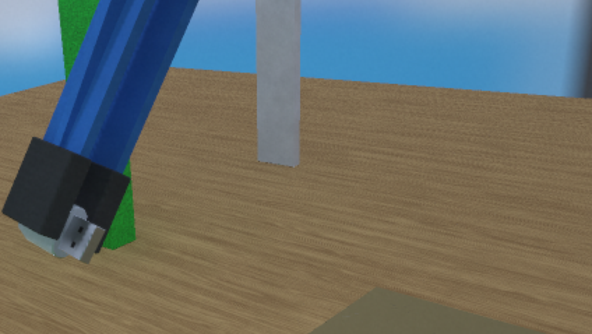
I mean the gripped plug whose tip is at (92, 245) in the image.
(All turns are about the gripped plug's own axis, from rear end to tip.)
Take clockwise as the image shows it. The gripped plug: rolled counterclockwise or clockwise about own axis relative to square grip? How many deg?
4.2° clockwise
